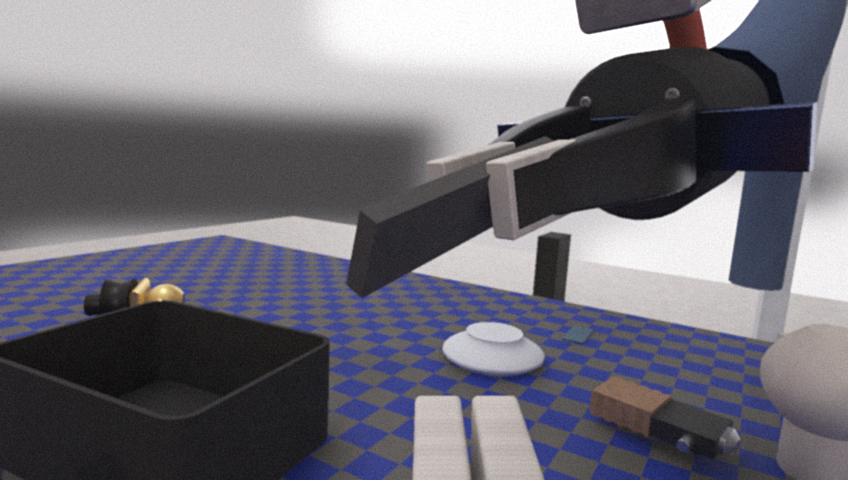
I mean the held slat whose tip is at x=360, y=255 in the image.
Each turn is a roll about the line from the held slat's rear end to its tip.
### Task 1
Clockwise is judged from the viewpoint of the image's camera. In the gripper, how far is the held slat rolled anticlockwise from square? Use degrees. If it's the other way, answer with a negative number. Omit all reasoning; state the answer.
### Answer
-30
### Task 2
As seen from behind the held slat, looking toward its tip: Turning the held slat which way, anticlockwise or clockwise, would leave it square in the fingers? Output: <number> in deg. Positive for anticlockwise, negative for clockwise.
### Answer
-30
